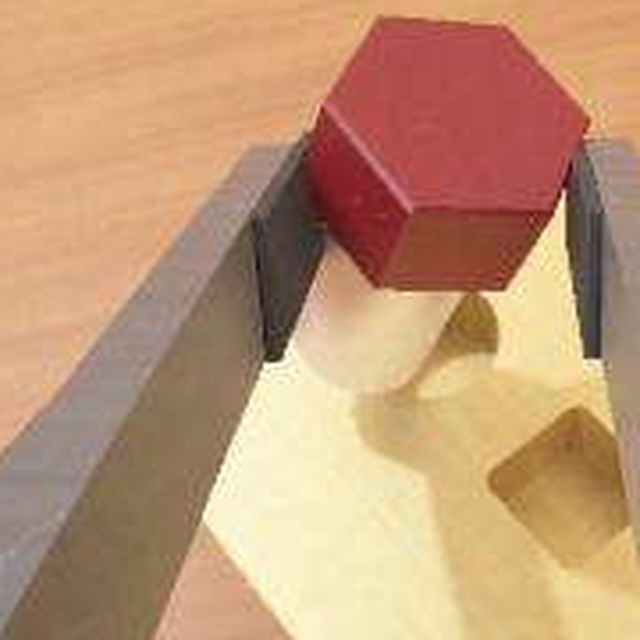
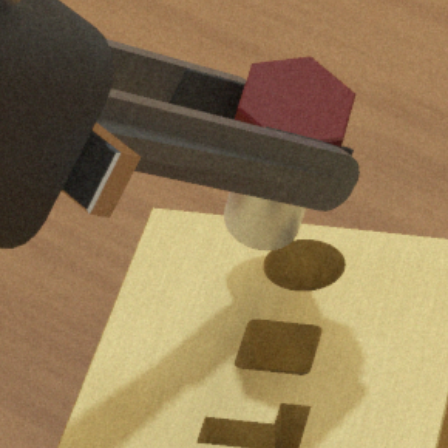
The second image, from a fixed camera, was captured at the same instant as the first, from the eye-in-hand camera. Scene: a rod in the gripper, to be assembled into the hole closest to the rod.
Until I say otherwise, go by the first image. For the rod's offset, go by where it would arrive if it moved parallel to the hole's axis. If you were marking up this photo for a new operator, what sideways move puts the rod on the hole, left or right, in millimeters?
Right, 8.9 mm
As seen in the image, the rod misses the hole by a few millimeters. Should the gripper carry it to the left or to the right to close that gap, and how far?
To the right, 8.9 mm
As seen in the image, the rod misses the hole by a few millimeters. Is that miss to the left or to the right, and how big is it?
To the left, 8.9 mm
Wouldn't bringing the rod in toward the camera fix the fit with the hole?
No
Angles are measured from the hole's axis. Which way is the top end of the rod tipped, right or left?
It's tipped right.
